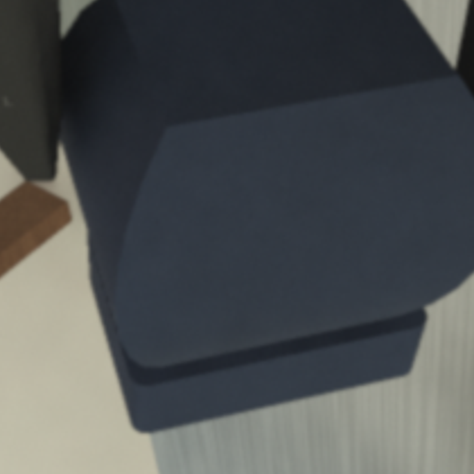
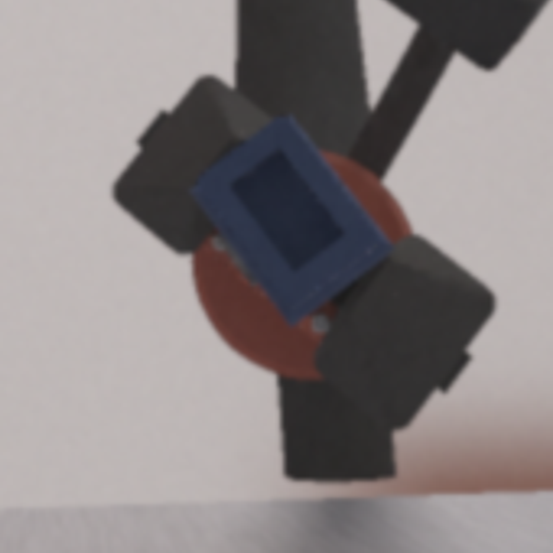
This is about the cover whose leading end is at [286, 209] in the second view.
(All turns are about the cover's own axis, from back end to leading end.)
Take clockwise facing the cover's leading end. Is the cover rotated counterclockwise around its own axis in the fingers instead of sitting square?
no
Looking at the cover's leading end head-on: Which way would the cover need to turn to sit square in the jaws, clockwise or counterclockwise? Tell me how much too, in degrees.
14° counterclockwise
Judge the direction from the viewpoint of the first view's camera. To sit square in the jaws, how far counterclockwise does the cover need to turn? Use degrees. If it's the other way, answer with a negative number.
-14
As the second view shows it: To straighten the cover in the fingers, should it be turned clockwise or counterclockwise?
counterclockwise
